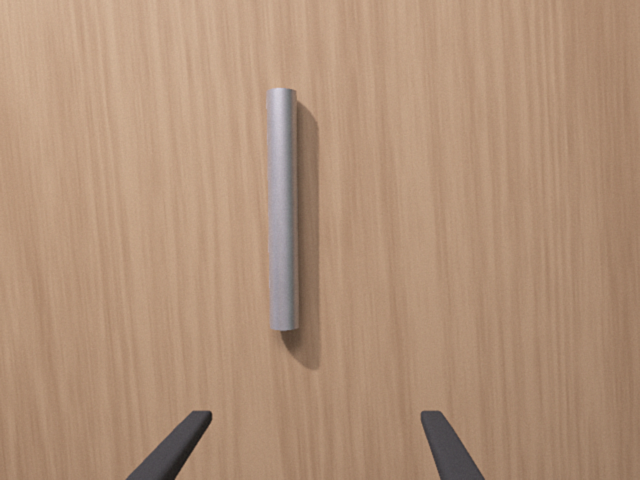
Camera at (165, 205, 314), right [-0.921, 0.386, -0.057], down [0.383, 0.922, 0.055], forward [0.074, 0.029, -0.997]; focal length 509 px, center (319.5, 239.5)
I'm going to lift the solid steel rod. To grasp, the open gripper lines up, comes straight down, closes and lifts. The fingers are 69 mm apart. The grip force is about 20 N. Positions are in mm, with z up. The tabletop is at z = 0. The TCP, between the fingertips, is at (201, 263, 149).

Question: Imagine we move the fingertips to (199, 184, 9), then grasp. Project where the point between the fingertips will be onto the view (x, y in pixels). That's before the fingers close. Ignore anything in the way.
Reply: (281, 200)

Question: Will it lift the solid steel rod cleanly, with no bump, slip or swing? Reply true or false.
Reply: true

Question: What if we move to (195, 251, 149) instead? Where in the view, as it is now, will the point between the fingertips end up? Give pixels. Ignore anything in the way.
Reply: (315, 375)

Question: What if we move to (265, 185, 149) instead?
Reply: (48, 272)

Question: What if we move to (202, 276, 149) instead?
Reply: (325, 451)
